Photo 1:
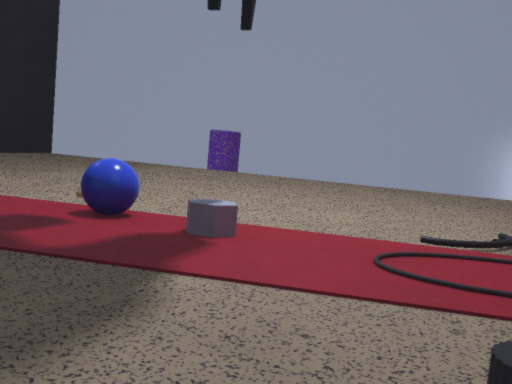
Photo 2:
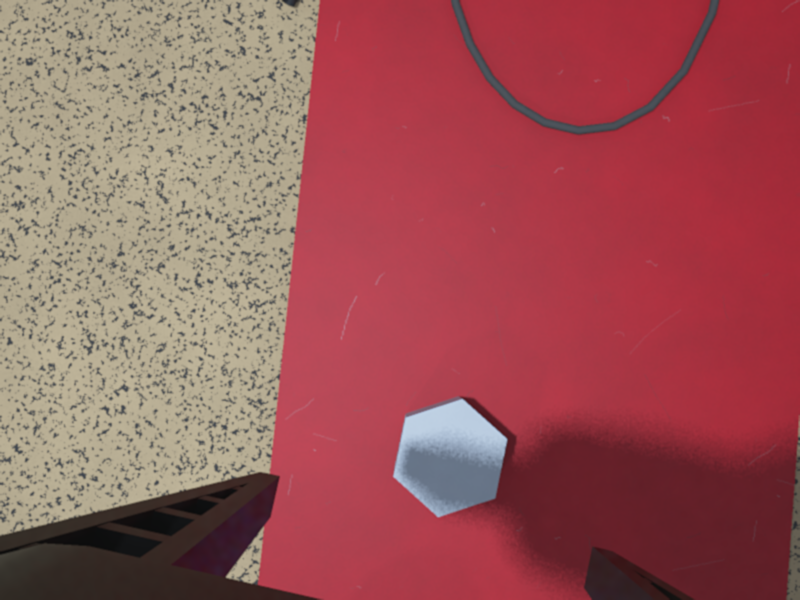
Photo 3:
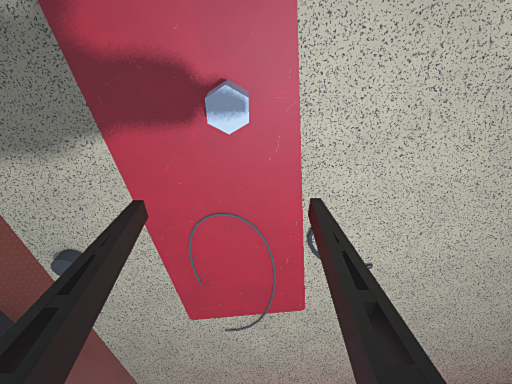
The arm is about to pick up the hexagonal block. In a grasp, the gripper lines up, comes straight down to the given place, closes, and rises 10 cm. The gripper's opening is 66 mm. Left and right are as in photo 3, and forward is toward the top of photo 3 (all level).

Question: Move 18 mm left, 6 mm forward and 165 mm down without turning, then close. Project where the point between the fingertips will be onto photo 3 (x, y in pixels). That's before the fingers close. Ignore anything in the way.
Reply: (220, 96)

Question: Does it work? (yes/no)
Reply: yes

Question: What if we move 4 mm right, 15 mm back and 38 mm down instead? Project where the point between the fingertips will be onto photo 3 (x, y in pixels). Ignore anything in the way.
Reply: (241, 188)

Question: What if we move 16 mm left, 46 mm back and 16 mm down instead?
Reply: (207, 255)

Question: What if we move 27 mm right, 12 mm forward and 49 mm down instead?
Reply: (283, 135)

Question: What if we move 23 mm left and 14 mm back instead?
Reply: (176, 234)
